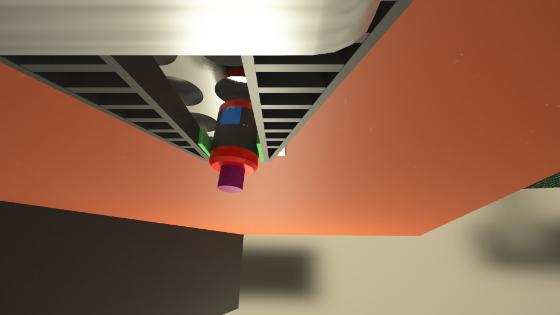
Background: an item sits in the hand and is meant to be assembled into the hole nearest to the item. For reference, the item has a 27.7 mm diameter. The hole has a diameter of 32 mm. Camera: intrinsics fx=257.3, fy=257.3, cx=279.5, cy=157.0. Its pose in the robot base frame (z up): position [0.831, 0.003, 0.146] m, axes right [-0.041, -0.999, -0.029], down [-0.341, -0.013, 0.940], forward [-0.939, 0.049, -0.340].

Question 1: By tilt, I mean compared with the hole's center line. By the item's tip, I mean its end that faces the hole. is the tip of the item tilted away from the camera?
yes

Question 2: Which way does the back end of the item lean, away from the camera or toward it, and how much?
Toward the camera, 3 degrees.

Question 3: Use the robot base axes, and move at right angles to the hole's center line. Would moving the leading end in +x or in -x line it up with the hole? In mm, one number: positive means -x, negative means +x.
-8.5

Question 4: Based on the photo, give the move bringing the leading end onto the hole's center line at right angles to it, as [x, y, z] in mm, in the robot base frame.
[8.5, -0.8, 0.0]

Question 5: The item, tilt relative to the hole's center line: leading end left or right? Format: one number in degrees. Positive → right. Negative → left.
+3

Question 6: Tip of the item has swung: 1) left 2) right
2

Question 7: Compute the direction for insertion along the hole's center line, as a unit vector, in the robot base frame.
[0.00, 0.00, -1.00]

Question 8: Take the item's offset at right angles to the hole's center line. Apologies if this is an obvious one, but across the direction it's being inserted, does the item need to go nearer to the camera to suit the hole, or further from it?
nearer

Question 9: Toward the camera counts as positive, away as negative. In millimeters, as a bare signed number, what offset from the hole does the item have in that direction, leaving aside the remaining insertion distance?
-8.5
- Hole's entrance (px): [241, 93]
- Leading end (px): [241, 110]
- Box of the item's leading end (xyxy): [222, 99, 260, 120]
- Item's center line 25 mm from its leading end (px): [236, 146]
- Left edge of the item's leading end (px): [222, 107]
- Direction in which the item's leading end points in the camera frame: [0.07, -0.92, 0.39]
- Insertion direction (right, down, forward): [0.03, -0.94, 0.34]
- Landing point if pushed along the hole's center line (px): [242, 100]
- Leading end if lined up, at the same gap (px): [240, 103]
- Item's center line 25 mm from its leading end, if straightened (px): [238, 147]
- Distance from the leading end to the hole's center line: 8.6 mm
